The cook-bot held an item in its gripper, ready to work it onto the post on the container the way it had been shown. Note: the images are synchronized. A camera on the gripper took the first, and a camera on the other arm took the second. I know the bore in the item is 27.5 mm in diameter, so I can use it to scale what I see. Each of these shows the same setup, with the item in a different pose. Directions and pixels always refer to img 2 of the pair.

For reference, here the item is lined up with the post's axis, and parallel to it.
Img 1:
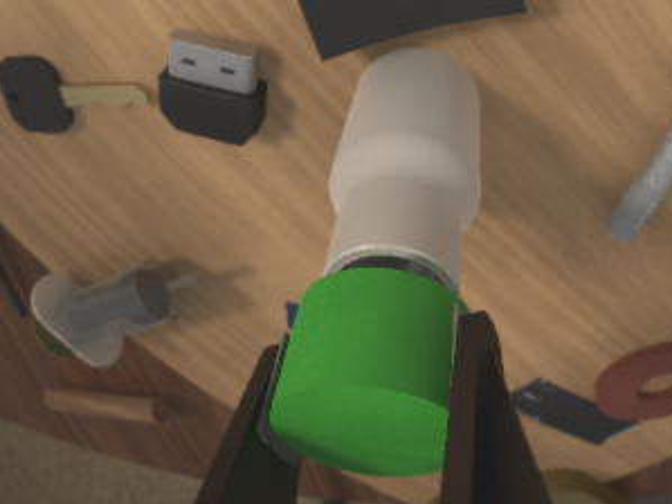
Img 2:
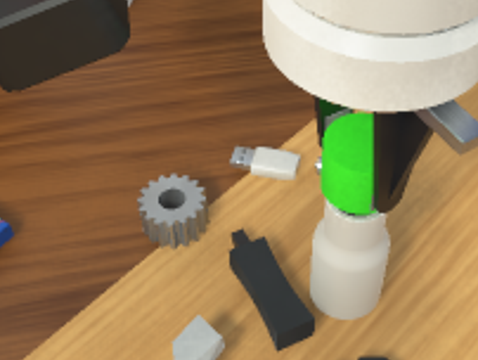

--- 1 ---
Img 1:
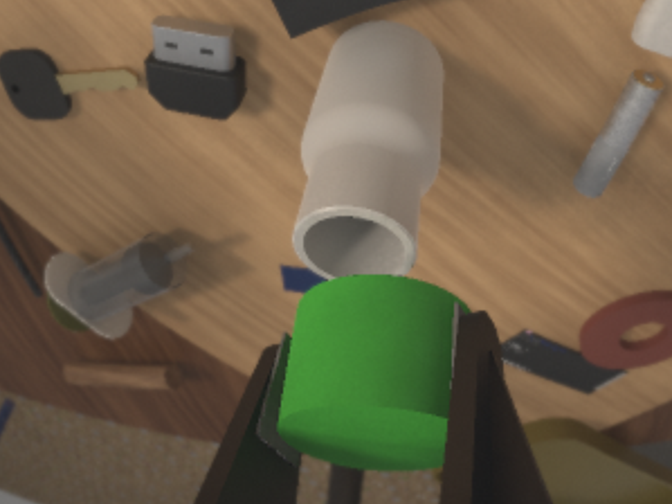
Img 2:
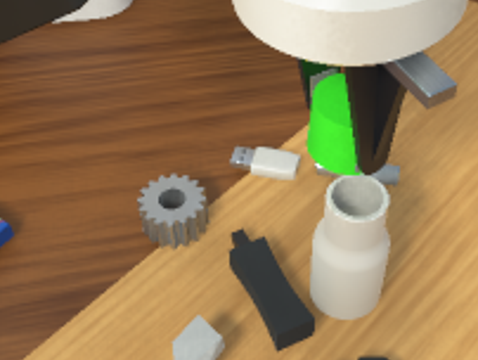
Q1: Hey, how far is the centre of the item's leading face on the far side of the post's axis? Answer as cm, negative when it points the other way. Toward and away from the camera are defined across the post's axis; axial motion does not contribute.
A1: 0.68
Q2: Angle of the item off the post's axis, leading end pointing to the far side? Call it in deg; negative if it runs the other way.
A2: -2
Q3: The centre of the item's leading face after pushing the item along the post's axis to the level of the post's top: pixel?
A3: [342, 181]
